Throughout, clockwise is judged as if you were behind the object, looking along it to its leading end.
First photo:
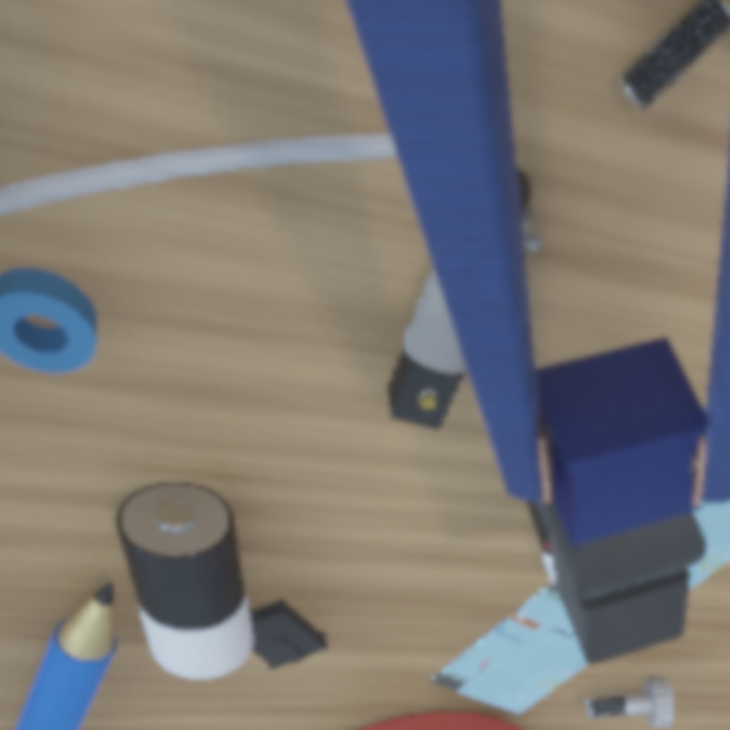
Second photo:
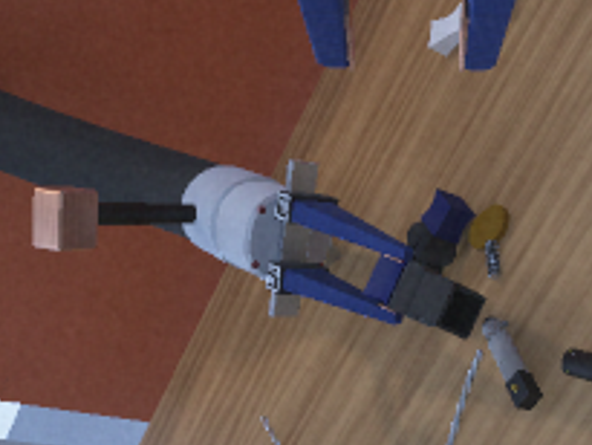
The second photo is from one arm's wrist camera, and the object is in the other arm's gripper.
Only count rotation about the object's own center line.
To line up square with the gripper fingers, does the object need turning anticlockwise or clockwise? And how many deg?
20 deg clockwise
